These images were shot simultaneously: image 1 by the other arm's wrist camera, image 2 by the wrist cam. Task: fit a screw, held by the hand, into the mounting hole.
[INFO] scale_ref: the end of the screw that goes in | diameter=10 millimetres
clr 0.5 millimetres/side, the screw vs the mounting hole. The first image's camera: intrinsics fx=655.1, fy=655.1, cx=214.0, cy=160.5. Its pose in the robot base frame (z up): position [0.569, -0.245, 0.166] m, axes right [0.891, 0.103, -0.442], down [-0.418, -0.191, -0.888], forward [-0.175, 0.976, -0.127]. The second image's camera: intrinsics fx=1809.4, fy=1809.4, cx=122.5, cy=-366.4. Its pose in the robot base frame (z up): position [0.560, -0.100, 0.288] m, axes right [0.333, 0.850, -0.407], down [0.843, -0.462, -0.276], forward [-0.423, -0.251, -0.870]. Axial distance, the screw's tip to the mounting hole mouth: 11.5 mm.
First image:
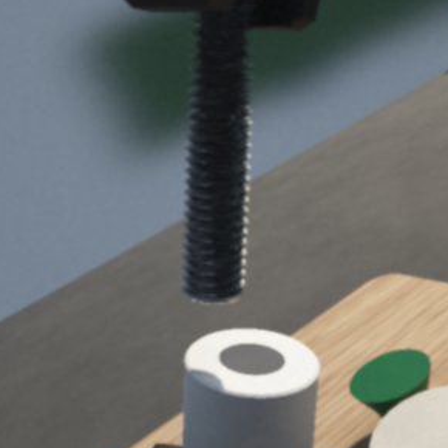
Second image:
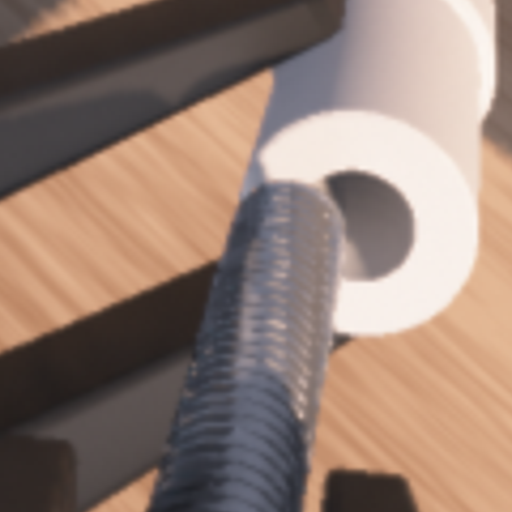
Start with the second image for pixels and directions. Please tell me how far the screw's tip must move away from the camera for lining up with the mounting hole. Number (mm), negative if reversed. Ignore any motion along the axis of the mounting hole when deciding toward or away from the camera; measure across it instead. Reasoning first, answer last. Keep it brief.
The second image: leading end at (290, 231), mounting hole at (355, 226)
The first image: leading end at (212, 292), mounting hole at (251, 358)
Let g be the gap along the axis, d the offset away from the second image's camera, and s the offset to the right in the second image
s ≈ -5.5 mm
In the second image it looks 1.5 mm out along the axis: 0.46 g + 0.89 d + 0.03 s = 1.5
In the first image it looks 9.4 mm out along the axis: 0.88 g - 0.3 d + 0.36 s = 9.4
Solving: g = 11.5 mm, d = -4.1 mm
Final answer: 4.1
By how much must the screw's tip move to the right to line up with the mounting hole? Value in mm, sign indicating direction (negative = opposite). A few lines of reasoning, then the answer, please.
Leading end at (290, 231), mounting hole at (355, 226)
Gap along the axis ≈ 11.5 mm
Pushed straight in, it lands at (304, 170)
Its miss has a component of 61.2 px to the left
Scale that way ≈ 11.22 px/mm
Offset = 61.2 / 11.22 = 5.5 mm
Final answer: 5.5
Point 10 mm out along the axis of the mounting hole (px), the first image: (254, 300)
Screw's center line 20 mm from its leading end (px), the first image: (217, 167)
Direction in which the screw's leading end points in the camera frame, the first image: [-0.04, 0.98, 0.20]
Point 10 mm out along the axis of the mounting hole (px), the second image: (347, 281)
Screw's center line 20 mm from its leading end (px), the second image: (260, 360)
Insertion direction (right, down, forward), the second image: [0.20, -0.16, 0.97]
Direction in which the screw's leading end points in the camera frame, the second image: [0.20, -0.16, 0.97]
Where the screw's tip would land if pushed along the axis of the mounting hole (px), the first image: (210, 360)
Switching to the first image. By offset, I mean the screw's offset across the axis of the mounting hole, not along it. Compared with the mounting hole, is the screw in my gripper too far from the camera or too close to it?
It's too close to the camera.
